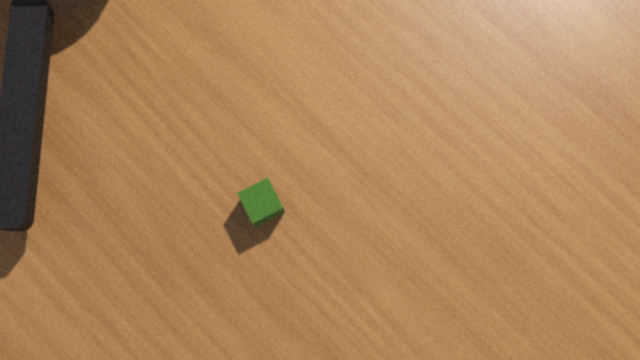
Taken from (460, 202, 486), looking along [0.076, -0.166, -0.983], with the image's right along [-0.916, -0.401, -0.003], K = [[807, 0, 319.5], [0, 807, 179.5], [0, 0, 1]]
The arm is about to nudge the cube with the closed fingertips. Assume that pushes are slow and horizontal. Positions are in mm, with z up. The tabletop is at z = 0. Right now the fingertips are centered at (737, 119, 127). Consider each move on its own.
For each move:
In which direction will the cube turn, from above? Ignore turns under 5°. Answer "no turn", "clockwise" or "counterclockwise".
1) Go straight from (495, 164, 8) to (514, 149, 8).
counterclockwise
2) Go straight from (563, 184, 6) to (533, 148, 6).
clockwise
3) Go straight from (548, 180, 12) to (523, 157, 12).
counterclockwise
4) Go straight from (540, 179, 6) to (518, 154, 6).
counterclockwise
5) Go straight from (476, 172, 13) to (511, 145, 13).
counterclockwise
